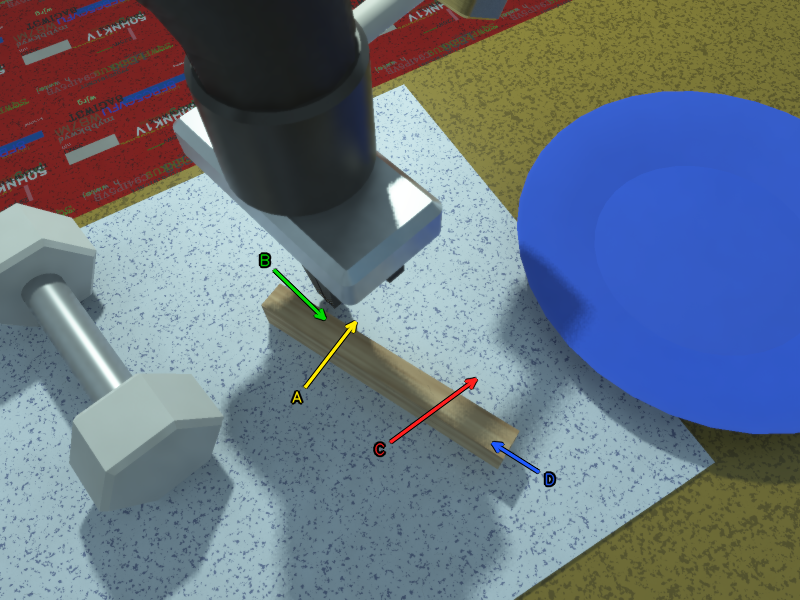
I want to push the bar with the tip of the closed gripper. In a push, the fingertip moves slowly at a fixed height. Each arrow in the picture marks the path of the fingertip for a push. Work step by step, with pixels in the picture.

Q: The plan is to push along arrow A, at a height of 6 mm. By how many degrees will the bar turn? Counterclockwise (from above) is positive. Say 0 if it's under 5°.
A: Center of mass: [384, 372]
Path: [305, 386] to [355, 322]
Looking along the push, its line passes 35 mm left of the center of mass.
Pushing on the left turns it clockwise.
Answer: -23
